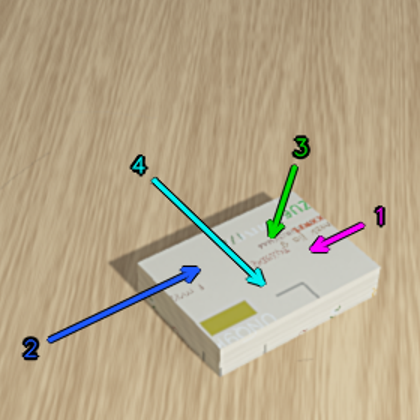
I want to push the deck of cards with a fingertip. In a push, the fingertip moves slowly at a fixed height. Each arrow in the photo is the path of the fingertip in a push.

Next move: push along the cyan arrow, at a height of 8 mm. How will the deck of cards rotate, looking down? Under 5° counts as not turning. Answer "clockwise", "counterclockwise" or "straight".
straight
